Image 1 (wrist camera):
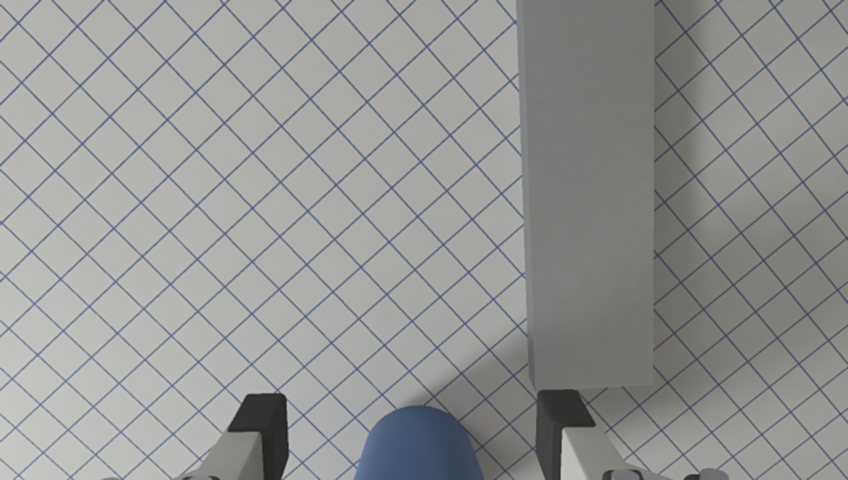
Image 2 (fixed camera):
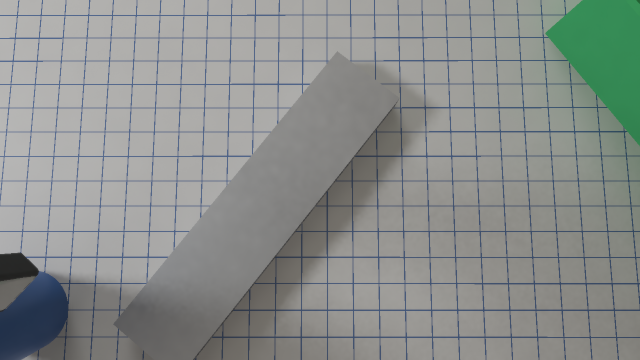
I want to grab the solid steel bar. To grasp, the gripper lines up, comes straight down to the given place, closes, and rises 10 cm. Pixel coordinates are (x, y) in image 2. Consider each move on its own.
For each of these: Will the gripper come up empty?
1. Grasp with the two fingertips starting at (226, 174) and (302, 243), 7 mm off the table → No.
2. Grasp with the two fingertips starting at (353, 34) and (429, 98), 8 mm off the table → Yes.
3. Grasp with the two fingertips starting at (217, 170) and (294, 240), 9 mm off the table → No.
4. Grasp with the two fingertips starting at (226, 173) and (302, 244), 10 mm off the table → No.
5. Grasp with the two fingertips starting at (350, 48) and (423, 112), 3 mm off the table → Yes.
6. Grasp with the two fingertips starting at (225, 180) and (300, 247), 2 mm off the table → No.
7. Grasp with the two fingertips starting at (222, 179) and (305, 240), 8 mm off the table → No.
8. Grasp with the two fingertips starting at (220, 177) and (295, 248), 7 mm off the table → No.
